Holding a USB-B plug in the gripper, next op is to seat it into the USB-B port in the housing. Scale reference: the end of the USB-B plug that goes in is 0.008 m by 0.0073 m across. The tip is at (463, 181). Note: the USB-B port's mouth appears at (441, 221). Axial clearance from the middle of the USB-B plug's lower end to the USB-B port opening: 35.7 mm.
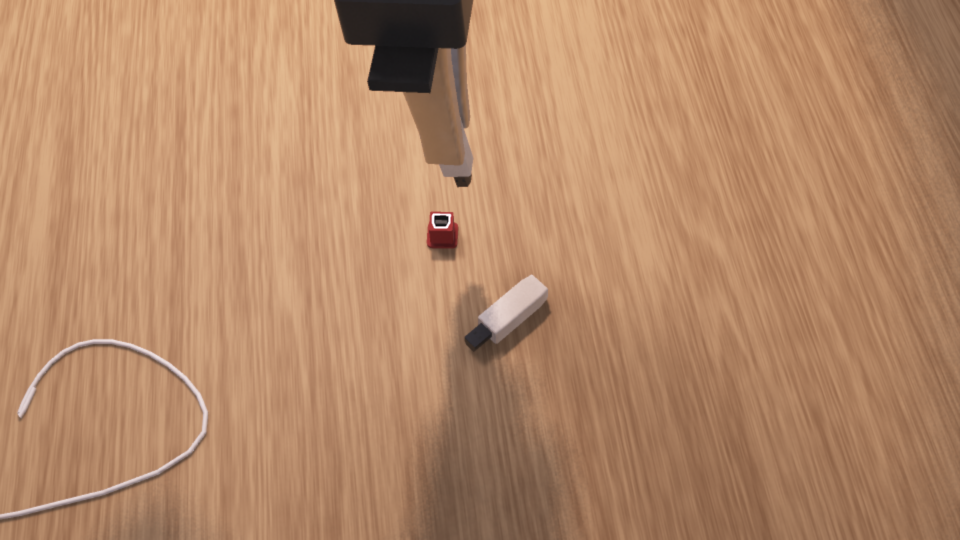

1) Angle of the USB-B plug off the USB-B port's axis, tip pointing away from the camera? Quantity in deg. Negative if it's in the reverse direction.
-2

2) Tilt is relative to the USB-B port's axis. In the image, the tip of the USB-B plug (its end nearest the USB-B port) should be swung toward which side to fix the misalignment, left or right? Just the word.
left

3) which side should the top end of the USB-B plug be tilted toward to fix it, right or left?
right

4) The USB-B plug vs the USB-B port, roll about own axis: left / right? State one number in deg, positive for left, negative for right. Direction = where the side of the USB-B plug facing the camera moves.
4
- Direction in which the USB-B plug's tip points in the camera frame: [0.19, 0.51, 0.84]
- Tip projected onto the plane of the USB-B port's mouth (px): (465, 220)
